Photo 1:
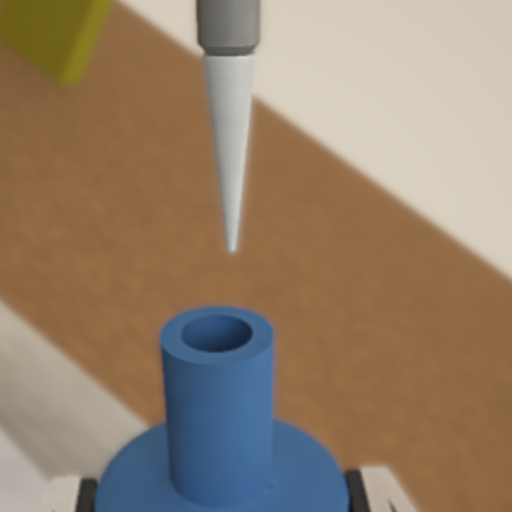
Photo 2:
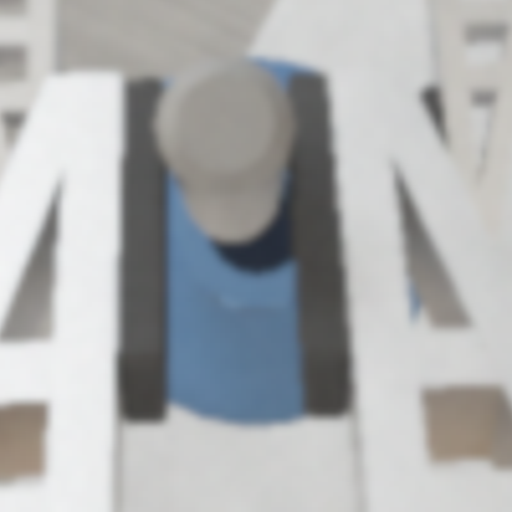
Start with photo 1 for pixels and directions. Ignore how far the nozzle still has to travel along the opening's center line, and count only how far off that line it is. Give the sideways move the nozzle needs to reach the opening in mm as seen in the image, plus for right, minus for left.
-2.1 mm

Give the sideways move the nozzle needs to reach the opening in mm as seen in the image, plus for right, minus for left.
-2.1 mm
